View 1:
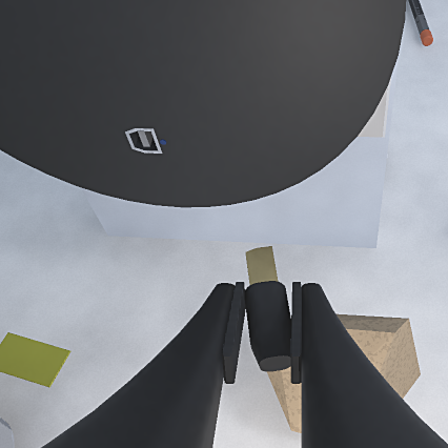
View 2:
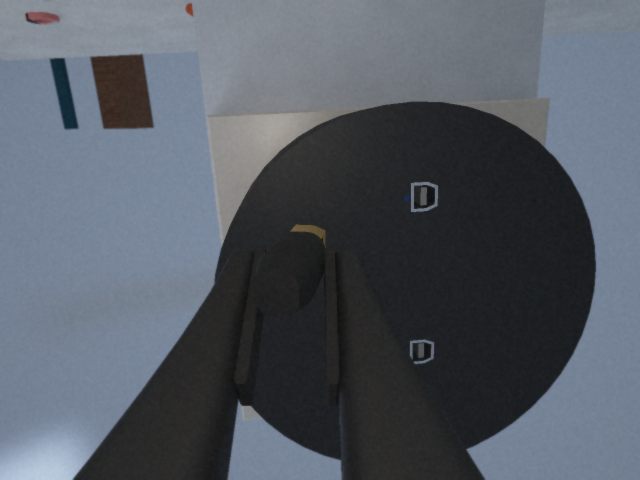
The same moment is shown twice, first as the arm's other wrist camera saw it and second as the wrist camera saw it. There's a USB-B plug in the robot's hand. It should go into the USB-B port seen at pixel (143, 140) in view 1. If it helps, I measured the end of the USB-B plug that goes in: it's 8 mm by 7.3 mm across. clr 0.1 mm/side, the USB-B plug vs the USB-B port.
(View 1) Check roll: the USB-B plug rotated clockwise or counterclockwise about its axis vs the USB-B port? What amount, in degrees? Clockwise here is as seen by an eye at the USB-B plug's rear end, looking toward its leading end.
Clockwise, 3°
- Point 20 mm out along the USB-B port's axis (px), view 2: [446, 207]
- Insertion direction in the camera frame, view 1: [0.09, -0.86, 0.51]
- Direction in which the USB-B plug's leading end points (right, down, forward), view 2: [0.16, -0.28, 0.95]
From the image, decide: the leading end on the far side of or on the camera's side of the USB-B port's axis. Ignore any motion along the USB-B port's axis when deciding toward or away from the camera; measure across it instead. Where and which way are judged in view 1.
Camera's side
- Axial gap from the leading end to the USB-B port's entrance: 43.2 mm
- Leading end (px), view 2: [311, 240]
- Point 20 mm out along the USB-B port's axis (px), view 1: [127, 188]
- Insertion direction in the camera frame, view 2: [-0.09, -0.26, 0.96]
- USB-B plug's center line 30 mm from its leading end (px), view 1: [274, 354]
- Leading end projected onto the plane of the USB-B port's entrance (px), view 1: [277, 142]
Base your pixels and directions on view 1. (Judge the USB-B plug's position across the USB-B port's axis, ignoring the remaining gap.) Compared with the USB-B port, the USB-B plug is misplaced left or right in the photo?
Right
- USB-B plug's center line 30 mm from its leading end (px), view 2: [280, 288]
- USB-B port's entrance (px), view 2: [424, 196]
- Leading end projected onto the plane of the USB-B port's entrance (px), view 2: [301, 207]
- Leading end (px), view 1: [259, 255]
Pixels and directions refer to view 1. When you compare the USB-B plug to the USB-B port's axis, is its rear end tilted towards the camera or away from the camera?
Towards
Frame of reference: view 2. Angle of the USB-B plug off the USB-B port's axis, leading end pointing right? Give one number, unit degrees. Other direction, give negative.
15
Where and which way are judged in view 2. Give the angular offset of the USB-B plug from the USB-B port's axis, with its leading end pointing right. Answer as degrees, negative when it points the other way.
15
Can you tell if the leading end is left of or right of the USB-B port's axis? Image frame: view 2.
Left
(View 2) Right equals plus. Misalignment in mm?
-43.5 mm
